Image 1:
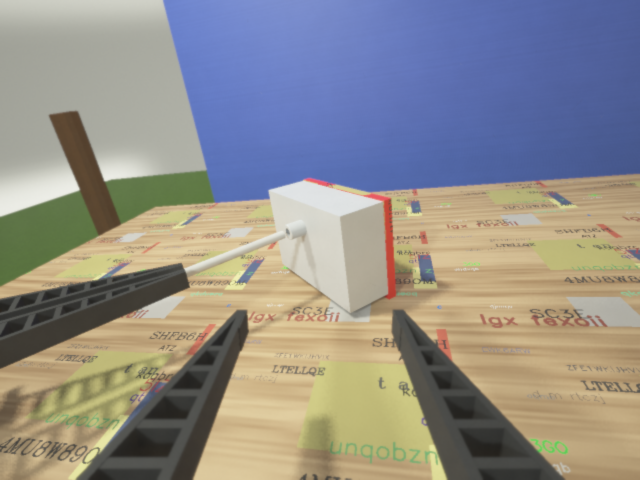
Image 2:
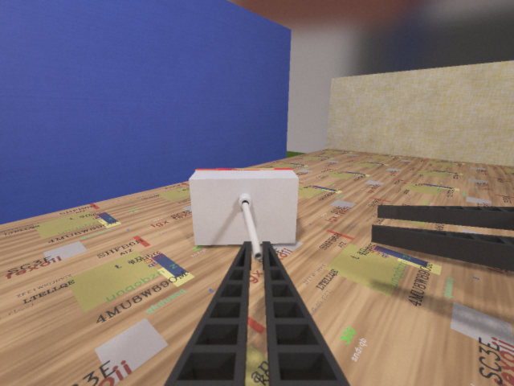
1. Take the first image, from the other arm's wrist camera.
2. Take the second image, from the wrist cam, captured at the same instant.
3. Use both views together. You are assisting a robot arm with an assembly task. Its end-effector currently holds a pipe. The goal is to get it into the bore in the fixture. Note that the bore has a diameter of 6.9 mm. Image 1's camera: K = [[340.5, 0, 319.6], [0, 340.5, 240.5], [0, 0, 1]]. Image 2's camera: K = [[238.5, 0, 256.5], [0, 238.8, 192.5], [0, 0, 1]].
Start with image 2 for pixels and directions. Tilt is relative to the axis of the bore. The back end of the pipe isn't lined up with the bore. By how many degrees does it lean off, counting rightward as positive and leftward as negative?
+5°
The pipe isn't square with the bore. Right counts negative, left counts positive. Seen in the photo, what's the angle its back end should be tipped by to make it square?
5°
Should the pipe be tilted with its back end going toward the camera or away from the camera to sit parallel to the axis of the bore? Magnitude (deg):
0 degrees
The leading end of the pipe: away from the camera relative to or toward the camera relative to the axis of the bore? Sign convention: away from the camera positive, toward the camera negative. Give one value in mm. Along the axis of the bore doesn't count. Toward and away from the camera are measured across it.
0.4
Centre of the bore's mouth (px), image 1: (287, 232)
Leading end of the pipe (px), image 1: (283, 234)
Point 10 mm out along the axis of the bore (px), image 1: (276, 236)
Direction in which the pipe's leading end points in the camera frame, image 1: [0.78, -0.34, 0.52]
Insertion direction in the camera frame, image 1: [0.84, -0.31, 0.45]
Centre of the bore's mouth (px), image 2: (245, 203)
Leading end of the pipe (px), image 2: (245, 205)
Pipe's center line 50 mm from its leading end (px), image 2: (251, 230)
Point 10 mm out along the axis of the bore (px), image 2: (245, 207)
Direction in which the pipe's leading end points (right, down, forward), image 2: [-0.14, -0.32, 0.94]
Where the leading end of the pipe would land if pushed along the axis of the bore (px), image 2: (245, 203)
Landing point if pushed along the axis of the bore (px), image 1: (288, 232)
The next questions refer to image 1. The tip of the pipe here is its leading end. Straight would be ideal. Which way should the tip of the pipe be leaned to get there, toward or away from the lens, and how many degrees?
Toward the lens, 5°
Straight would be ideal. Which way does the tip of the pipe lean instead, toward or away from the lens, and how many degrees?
Away from the lens, 5°
